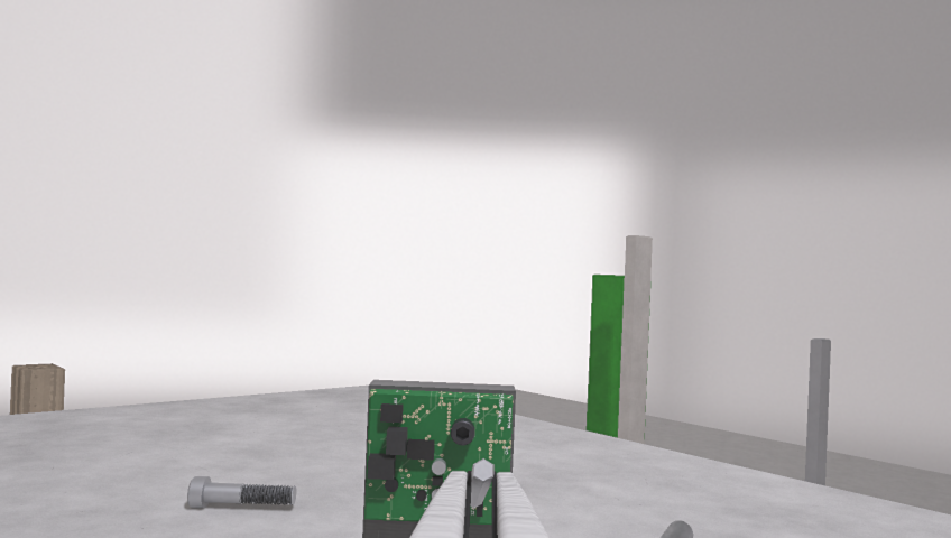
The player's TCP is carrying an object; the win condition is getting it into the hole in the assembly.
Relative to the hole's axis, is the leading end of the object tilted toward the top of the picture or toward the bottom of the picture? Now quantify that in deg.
21.9° down
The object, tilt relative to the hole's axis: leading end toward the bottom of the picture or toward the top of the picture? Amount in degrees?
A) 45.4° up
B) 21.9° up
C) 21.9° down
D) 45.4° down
C
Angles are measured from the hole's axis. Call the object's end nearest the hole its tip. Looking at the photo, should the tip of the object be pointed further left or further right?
It should be pointed further right.
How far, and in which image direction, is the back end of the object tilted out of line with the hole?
2.0° to the right
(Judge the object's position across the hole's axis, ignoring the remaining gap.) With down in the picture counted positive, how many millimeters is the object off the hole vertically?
0.8 mm
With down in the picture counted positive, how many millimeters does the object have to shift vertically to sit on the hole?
-0.8 mm
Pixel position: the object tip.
(474, 499)
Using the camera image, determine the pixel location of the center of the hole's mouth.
(462, 433)
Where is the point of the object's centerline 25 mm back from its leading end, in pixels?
(477, 489)
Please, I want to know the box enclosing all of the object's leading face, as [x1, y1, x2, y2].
[466, 490, 481, 507]
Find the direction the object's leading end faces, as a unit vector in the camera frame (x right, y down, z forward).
[-0.03, 0.38, 0.93]
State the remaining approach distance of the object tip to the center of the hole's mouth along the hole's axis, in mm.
Can't tell exactly from nearly end-on: probably 67 to 99 mm. A side view would help.
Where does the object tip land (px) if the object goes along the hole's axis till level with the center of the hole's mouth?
(474, 435)
